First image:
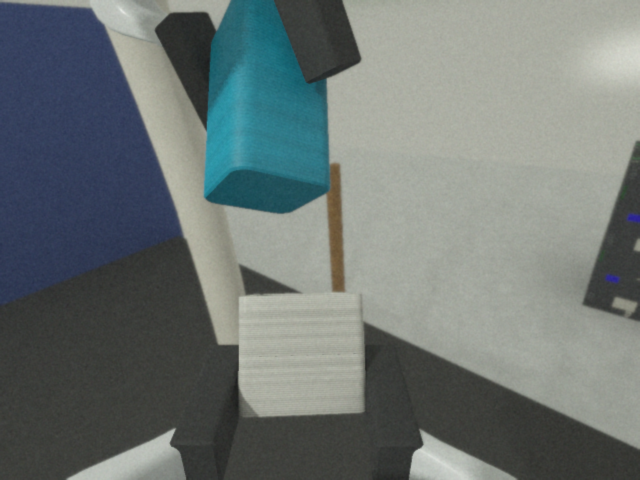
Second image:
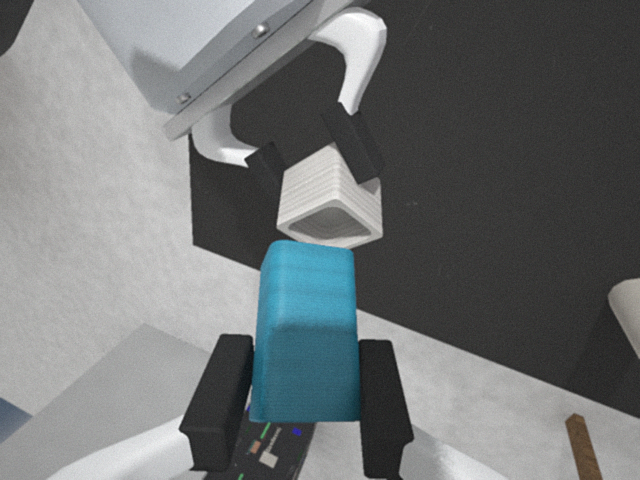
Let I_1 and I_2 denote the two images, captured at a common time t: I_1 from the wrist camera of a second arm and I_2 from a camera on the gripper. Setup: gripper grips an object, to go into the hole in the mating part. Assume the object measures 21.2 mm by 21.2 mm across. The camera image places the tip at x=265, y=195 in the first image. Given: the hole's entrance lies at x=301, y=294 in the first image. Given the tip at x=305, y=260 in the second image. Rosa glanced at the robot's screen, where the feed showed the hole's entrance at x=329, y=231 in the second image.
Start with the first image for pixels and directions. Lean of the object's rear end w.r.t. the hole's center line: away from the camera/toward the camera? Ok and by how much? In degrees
Away, 5°
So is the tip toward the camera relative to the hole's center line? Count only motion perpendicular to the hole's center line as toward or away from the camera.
Yes
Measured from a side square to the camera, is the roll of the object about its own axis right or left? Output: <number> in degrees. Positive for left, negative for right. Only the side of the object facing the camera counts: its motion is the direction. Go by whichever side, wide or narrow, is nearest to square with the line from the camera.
-25
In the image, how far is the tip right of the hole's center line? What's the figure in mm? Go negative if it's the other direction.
-8
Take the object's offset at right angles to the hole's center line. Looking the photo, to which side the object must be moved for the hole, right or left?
Right
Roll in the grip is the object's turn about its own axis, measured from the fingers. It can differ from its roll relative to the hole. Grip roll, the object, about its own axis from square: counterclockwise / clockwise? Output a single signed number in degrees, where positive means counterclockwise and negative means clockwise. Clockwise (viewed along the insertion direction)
-18
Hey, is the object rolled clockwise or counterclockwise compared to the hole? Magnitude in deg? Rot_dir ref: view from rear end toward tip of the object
Counterclockwise, 32°
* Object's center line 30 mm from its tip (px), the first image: x=267, y=68
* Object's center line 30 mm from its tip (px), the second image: x=303, y=382
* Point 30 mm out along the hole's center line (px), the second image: x=326, y=317
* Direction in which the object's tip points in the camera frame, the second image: [0.00, -0.90, 0.44]
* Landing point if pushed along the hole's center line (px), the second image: x=310, y=198
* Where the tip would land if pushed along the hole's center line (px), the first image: x=266, y=296
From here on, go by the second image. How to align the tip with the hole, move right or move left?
Right
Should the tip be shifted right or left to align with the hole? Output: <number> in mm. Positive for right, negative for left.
7
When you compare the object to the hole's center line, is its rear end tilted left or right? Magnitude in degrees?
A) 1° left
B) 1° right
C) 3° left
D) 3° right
D
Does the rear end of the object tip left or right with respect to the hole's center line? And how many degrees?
Right, 3°
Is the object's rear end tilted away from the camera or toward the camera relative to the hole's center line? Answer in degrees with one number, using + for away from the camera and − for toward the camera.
4
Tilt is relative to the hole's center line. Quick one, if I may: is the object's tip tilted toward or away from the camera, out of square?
Toward
